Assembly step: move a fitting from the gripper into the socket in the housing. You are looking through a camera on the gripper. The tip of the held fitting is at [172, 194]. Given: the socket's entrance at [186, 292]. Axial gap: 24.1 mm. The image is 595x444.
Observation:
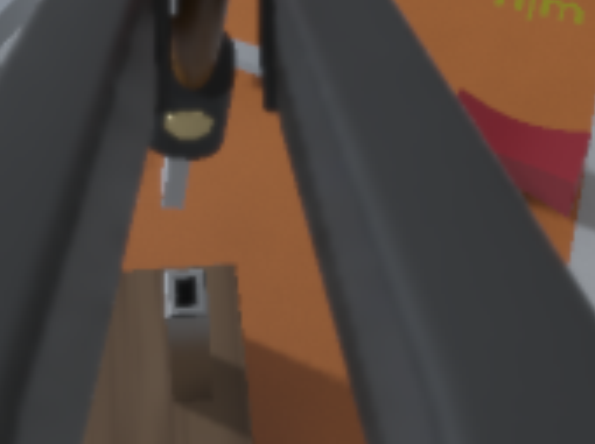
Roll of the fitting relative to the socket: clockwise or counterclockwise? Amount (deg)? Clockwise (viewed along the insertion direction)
Unclear from this view: probably between 22° clockwise and 8° counterclockwise. I'd look again from closer, or from another side.

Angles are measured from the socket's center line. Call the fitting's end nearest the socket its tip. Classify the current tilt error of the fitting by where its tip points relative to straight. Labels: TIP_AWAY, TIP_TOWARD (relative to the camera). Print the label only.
TIP_AWAY

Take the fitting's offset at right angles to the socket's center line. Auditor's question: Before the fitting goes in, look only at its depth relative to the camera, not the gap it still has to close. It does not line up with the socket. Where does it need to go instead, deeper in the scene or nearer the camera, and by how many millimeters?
Deeper in the scene, 2.4 mm

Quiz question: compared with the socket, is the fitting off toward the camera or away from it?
Toward it

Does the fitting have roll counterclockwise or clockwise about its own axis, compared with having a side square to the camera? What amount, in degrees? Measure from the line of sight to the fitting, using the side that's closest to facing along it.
Unclear from this view: probably between 6° clockwise and 24° counterclockwise. A closer look or another angle would help.
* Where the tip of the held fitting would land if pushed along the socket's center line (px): [179, 309]
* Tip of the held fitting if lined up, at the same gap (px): [179, 177]
